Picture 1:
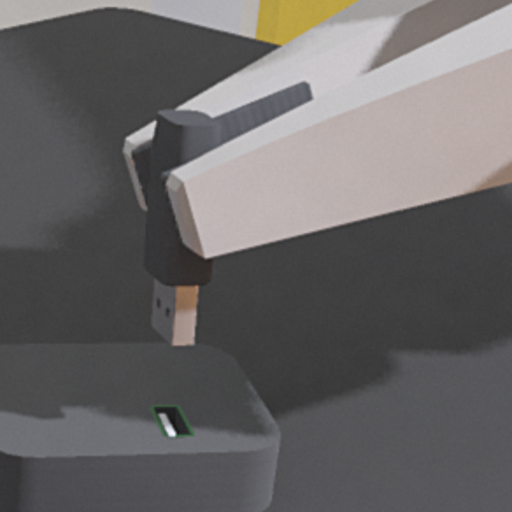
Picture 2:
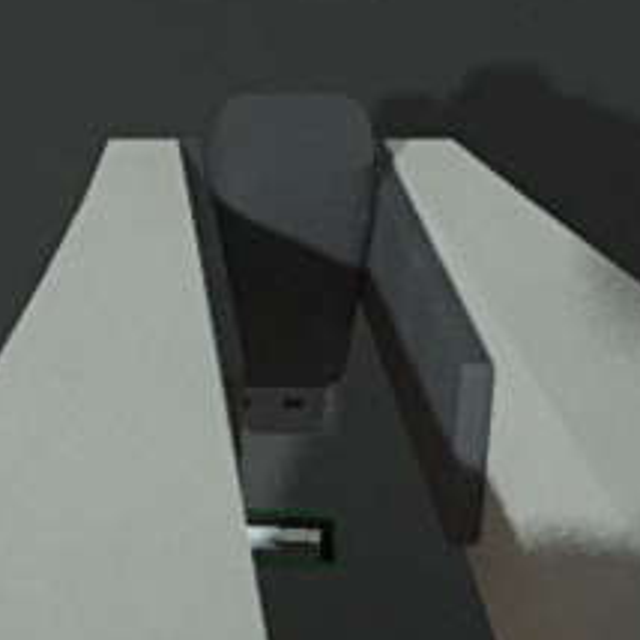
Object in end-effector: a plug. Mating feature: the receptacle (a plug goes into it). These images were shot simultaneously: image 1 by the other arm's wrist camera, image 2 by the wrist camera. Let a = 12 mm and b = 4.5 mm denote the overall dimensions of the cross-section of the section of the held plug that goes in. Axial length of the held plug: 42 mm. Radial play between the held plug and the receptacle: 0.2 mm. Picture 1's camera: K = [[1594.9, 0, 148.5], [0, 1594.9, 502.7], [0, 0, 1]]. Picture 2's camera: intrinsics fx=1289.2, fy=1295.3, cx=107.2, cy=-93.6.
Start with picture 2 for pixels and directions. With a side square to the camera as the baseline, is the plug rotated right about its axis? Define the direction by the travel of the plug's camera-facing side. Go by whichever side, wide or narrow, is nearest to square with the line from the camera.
Yes

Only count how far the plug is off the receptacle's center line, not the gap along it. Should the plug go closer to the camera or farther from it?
Closer

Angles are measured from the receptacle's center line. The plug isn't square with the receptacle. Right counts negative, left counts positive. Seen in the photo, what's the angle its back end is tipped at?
-4°

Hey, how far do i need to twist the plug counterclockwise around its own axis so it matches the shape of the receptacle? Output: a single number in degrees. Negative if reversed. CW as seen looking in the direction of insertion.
-6

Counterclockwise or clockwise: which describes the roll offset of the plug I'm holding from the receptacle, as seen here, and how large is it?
Counterclockwise, 6°.

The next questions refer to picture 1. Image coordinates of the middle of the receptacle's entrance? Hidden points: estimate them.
[171, 420]

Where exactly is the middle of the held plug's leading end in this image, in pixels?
[172, 335]

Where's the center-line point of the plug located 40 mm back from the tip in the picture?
[188, 126]

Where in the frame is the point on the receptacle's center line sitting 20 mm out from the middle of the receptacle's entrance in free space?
[181, 328]

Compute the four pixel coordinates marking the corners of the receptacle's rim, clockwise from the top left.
[152, 407], [176, 406], [191, 435], [167, 435]

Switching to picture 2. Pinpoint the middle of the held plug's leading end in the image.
[260, 416]

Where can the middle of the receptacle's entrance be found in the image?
[277, 537]

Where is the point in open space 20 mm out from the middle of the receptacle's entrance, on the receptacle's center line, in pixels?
[279, 433]

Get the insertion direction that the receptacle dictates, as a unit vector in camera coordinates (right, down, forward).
[0.07, 0.81, 0.58]

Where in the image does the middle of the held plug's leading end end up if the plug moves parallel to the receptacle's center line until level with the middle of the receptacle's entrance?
[260, 516]

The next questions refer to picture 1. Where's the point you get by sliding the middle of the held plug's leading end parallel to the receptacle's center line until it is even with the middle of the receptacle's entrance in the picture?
[162, 425]

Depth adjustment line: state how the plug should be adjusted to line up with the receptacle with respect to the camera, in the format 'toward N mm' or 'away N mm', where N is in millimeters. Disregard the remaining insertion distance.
away 2.5 mm
